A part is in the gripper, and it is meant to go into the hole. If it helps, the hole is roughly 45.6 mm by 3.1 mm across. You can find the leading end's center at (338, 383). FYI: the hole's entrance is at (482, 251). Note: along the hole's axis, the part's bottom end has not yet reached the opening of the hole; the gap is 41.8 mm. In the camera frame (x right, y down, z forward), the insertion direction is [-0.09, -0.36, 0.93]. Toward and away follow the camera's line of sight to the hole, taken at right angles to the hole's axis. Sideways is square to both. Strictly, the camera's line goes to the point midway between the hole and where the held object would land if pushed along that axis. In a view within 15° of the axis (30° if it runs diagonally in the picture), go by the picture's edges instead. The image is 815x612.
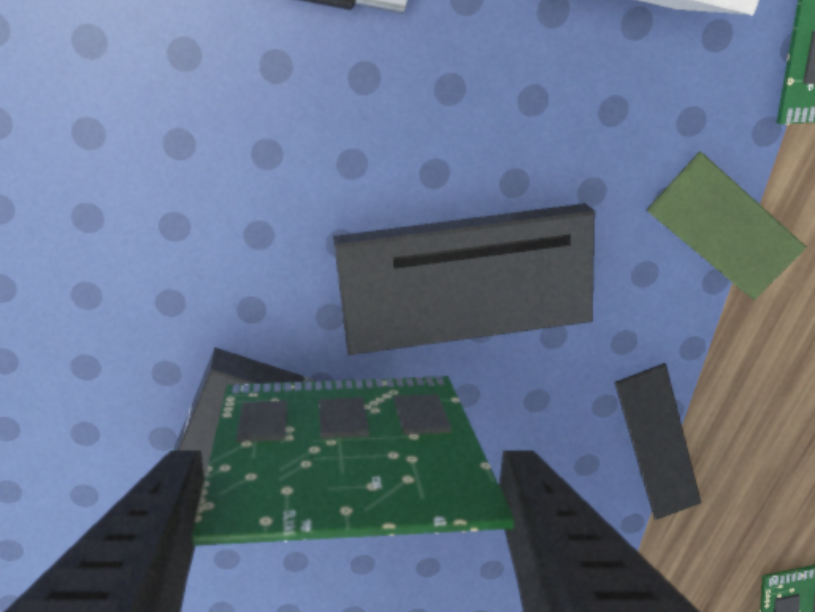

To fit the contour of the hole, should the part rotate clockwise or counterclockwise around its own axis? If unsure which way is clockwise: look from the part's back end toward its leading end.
counterclockwise
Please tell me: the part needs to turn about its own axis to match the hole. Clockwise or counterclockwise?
counterclockwise
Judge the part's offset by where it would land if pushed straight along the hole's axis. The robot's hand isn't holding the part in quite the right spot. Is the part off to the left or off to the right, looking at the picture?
It's off to the left.
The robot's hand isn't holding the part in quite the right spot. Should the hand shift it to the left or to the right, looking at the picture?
It should shift it to the right.
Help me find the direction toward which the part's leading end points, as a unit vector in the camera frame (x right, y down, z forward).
[-0.07, -0.26, 0.96]
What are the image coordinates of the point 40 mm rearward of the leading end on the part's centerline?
(352, 503)
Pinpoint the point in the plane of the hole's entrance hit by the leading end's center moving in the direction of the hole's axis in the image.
(326, 297)
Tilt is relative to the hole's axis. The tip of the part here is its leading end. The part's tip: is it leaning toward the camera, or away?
away
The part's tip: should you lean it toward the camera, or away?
toward
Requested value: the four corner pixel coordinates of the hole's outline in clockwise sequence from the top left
(392, 257), (570, 234), (570, 245), (393, 269)
